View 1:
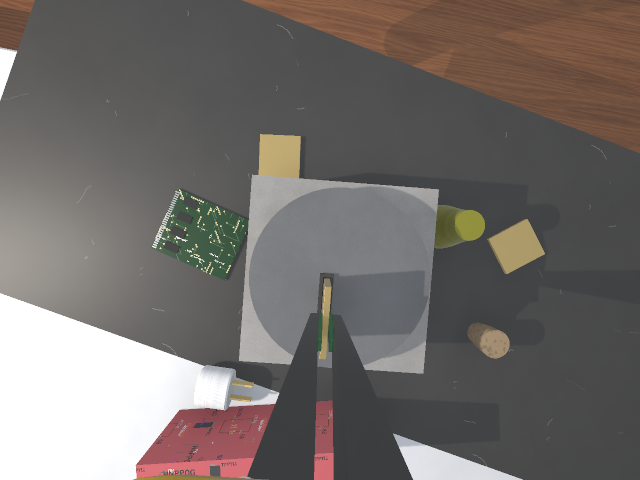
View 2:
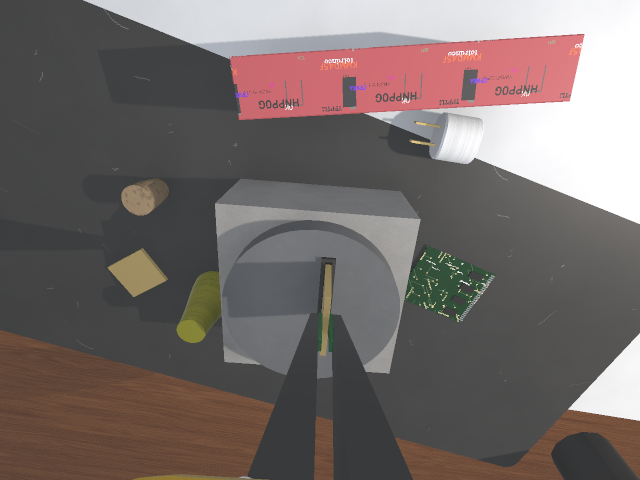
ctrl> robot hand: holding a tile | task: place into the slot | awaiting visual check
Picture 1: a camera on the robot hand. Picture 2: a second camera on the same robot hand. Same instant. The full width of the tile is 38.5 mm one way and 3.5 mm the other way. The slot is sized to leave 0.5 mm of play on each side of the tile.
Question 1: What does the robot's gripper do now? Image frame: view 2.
It's lined up and straight, so guide it straight in.
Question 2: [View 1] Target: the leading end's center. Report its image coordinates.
(324, 308)
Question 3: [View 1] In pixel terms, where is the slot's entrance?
(324, 308)
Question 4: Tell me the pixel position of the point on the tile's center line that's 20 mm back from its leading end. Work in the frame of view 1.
(325, 316)
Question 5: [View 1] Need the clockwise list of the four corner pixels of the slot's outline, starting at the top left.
(323, 277), (330, 277), (325, 339), (318, 338)
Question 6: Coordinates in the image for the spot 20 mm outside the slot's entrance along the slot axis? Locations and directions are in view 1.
(324, 315)
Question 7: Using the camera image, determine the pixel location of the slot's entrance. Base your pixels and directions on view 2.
(326, 290)
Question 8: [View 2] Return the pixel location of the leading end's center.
(326, 291)
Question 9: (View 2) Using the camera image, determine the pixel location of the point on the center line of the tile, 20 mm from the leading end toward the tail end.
(325, 310)
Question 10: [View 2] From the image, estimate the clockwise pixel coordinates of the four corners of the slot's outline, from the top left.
(324, 262), (332, 262), (327, 316), (320, 315)
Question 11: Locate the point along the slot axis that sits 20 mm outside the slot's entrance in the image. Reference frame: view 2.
(325, 309)
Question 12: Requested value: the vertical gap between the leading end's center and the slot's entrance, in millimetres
1.4
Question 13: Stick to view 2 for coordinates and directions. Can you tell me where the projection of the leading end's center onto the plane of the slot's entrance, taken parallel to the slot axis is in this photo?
(326, 290)
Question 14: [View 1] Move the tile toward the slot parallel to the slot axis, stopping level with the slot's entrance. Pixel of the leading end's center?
(324, 308)
